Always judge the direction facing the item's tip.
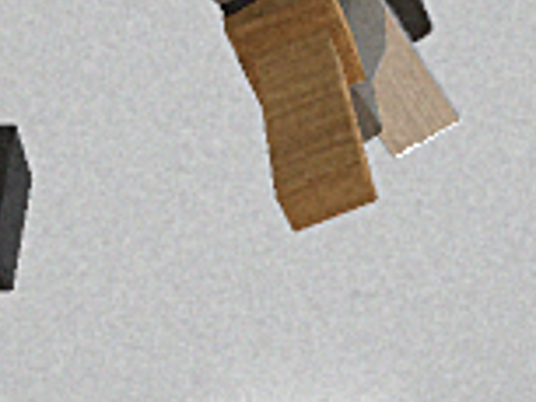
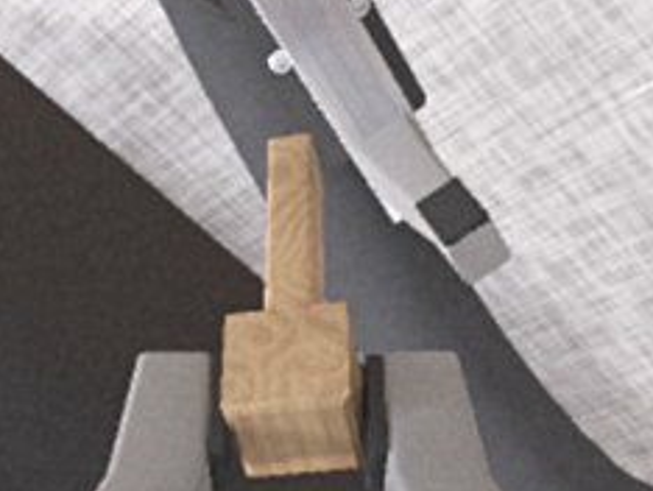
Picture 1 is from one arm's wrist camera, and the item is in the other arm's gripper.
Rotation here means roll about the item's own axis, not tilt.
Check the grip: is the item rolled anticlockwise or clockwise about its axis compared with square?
clockwise
